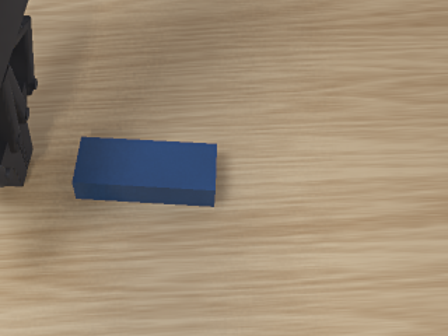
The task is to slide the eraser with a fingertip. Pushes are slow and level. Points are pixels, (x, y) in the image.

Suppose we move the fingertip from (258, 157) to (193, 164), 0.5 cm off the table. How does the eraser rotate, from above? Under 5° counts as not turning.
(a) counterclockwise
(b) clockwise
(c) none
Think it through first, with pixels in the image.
In the image, it goes mostly left.
The center of mass is at (146, 171).
The push's line passes through the center of mass.
Pushing left, through the center of mass, slides it with almost no turn.
Answer: c
